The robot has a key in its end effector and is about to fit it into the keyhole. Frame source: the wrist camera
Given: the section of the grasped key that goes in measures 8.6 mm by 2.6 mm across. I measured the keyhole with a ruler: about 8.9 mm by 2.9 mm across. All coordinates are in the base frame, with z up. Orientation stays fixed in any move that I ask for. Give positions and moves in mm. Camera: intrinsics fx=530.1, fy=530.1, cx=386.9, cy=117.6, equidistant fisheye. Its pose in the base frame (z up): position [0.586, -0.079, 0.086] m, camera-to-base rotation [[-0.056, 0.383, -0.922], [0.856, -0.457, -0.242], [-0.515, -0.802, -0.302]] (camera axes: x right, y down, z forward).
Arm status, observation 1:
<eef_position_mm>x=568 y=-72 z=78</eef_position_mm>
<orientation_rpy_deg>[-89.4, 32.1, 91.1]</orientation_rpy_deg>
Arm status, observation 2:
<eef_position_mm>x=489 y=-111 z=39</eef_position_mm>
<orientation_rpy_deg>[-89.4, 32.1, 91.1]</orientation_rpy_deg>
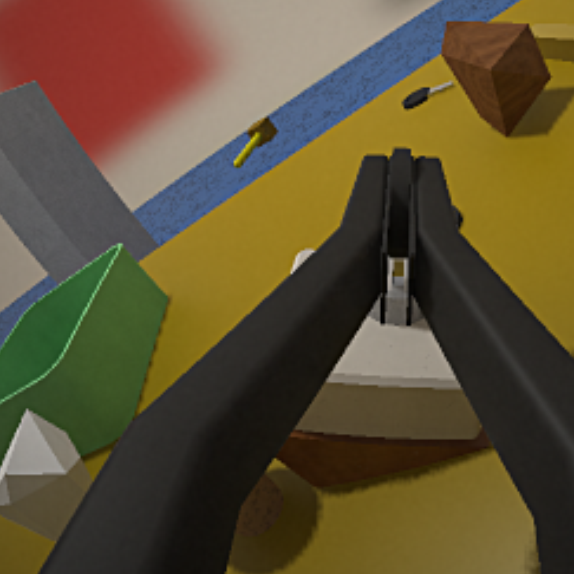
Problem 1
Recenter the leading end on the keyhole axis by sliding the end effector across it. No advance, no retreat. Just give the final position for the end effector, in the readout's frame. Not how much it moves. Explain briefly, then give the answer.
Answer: Now at x=489 y=-111 z=39
Move by x=-4 y=0 z=0
x: 489 - 4 = 485
y: -111 + 0 = -111
z: 39 + 0 = 39
Final answer: x=485 y=-111 z=39

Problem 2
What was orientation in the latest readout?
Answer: [-89.4, 32.1, 91.1]

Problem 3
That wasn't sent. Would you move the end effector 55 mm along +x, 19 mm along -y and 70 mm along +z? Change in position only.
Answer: x=55 y=-19 z=70

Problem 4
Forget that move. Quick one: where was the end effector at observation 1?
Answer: x=568 y=-72 z=78
